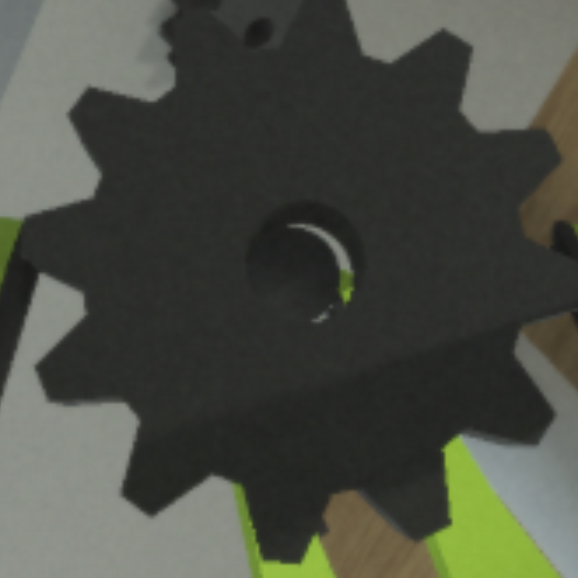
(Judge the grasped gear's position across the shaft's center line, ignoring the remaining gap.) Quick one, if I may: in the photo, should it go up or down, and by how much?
Up, 2.4 mm

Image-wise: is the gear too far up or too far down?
Too far down

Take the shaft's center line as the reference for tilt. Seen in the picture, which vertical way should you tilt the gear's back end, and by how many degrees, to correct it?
Up, 5°
